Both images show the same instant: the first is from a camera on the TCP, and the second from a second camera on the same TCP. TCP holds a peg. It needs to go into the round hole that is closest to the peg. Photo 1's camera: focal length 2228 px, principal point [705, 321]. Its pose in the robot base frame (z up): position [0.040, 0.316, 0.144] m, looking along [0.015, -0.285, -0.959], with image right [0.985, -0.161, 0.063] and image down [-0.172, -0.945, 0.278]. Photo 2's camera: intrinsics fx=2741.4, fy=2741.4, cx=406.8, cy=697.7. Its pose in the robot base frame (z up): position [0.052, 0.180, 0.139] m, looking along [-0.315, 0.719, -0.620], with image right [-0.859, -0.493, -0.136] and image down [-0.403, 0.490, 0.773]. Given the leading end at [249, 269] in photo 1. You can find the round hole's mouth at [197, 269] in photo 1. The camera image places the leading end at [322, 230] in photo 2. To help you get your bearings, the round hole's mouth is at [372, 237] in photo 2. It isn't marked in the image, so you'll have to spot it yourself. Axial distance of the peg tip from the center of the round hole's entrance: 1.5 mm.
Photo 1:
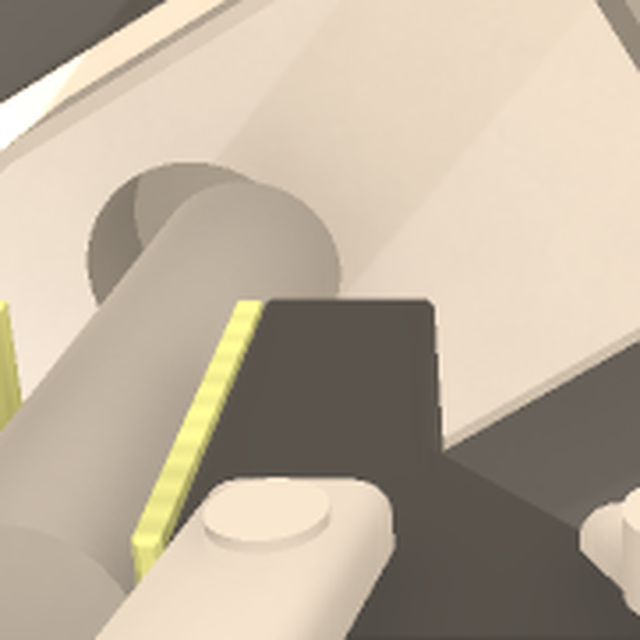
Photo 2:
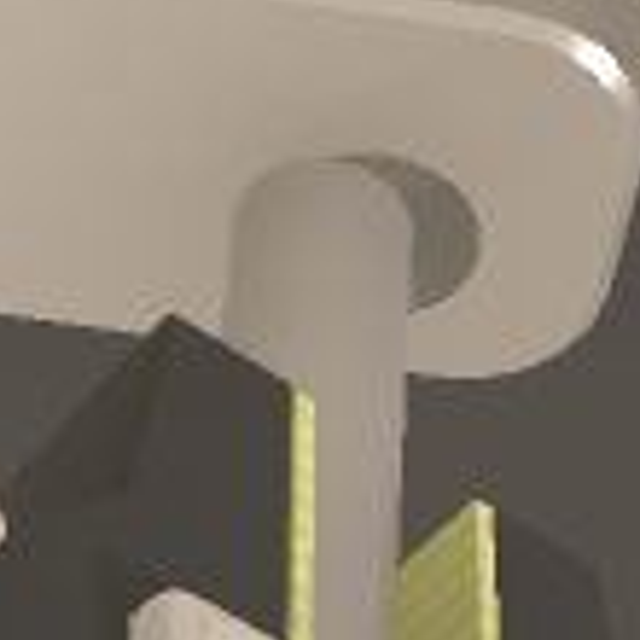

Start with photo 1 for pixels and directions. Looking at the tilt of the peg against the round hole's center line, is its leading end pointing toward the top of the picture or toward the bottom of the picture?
up
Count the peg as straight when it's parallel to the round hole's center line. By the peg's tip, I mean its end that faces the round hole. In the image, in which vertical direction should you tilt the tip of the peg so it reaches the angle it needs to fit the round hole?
Down
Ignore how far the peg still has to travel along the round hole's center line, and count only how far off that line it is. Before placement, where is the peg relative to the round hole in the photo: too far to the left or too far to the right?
It's too far to the right.
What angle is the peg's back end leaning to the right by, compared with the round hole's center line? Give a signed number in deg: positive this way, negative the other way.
-1
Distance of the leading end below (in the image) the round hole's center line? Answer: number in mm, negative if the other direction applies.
0
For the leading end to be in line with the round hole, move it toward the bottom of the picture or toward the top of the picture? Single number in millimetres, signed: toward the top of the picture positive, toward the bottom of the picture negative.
0
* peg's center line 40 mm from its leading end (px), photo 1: [53, 577]
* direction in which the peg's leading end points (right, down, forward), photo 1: [0.01, -0.35, 0.94]
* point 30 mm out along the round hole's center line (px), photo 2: [336, 618]
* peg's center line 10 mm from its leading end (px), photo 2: [313, 346]
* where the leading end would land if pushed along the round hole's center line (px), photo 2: [324, 213]
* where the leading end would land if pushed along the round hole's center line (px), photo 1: [254, 261]
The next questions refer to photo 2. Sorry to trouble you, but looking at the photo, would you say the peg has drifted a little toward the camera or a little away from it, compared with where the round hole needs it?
toward
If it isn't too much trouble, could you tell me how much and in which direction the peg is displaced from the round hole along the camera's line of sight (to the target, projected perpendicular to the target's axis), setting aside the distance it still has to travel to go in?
1 mm toward the camera
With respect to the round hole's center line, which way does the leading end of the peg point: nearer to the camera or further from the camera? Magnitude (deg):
further, 1 degree
